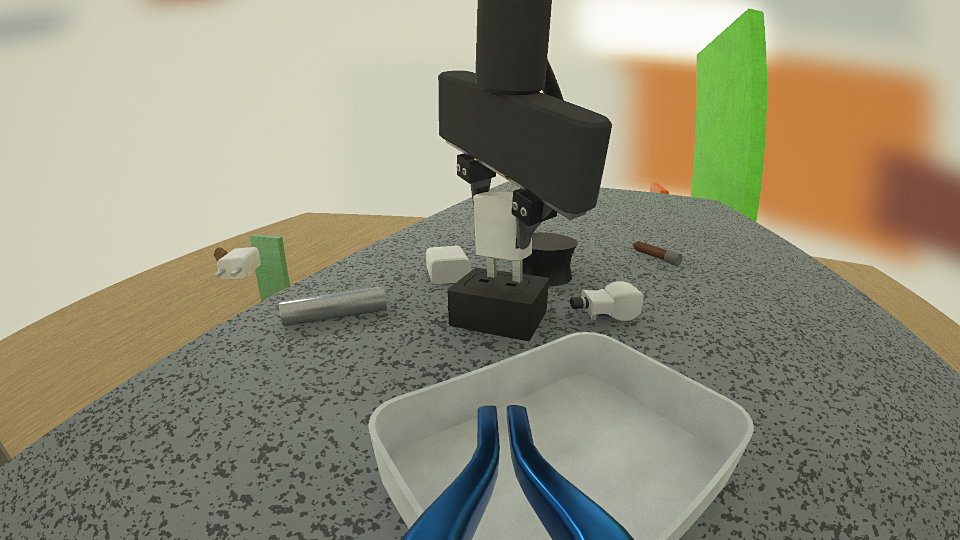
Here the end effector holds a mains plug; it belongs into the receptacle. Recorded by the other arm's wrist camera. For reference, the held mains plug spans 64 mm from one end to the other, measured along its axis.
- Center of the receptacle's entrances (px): (497, 282)
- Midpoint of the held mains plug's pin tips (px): (504, 279)
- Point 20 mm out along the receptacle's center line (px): (497, 257)
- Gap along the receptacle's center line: 3.5 mm
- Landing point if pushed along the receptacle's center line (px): (504, 283)
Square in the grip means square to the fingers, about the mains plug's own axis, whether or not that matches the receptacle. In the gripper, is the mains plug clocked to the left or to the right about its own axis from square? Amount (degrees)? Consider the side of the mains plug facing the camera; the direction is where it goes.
Right, 21 degrees
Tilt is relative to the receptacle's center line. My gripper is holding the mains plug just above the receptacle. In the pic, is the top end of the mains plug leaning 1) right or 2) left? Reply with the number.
2
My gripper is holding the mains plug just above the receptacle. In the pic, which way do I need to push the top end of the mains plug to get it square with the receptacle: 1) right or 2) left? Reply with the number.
1
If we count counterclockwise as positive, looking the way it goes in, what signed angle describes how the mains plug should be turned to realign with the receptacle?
11°
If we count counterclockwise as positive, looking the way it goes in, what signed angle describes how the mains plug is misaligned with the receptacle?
-11°
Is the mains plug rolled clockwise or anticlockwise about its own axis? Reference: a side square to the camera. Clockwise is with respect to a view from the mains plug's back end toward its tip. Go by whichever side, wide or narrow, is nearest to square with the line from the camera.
Clockwise
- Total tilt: 2 degrees
